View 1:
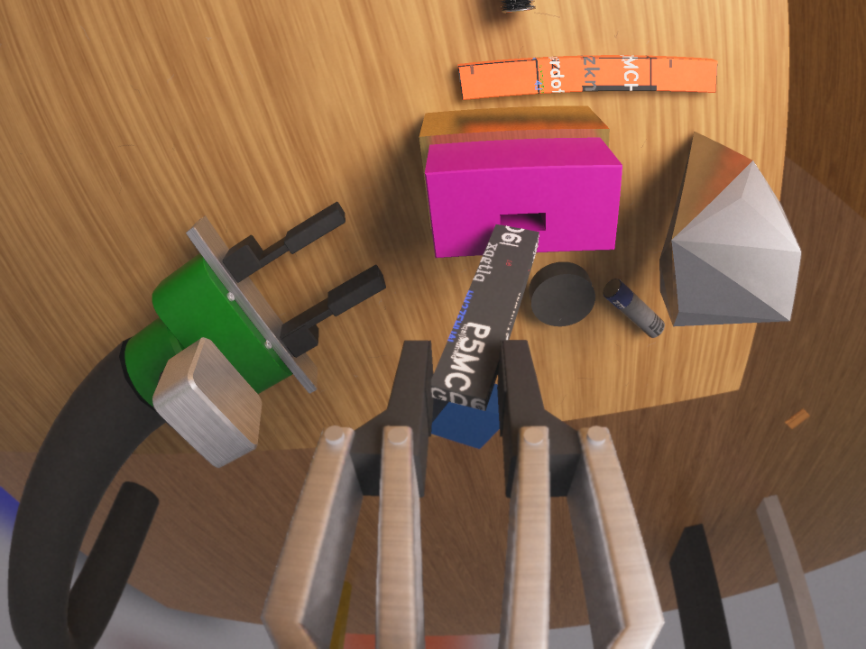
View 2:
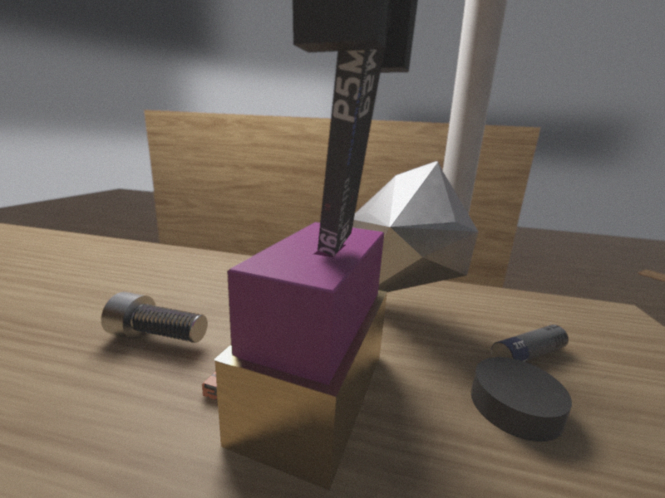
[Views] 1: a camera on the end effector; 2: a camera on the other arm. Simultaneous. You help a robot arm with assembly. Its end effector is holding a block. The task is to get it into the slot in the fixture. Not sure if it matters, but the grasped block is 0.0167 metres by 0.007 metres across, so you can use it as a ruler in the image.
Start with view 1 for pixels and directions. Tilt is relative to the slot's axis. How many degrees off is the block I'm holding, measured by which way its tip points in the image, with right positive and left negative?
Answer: 20°

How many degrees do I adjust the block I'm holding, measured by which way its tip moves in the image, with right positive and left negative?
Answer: -20°
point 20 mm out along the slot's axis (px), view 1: (529, 249)

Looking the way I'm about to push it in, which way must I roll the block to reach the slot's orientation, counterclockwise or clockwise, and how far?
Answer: Counterclockwise, 3°.

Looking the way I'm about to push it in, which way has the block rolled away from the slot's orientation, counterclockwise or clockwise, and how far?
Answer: Clockwise, 3°.
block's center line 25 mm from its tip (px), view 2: (343, 183)
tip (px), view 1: (517, 234)
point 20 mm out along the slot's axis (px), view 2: (333, 199)
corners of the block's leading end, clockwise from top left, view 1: (495, 223), (539, 231), (538, 245), (495, 237)
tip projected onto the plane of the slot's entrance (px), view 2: (334, 252)
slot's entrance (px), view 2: (330, 249)

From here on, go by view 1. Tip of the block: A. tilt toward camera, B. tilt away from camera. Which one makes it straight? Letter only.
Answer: B
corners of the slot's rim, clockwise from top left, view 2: (312, 254), (328, 241), (346, 244), (332, 257)
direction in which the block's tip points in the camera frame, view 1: [0.34, -0.75, 0.57]
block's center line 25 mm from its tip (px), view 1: (501, 279)

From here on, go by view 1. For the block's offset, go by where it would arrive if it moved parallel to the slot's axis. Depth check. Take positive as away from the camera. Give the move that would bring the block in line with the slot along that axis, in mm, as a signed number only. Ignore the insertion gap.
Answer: -2.2

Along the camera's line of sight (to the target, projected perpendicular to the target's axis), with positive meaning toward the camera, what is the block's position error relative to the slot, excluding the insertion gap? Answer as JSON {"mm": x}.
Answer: {"mm": -2.2}
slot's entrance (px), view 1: (523, 222)
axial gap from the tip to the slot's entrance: 4.4 mm
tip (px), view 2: (335, 241)
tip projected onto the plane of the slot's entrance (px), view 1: (516, 229)

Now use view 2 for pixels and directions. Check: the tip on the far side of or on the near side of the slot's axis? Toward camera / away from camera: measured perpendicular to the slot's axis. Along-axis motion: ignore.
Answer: near side

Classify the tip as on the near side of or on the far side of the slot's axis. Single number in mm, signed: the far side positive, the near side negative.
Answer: -3.5

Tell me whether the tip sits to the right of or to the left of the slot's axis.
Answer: right

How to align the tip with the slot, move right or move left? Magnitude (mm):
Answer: 1.6 mm left
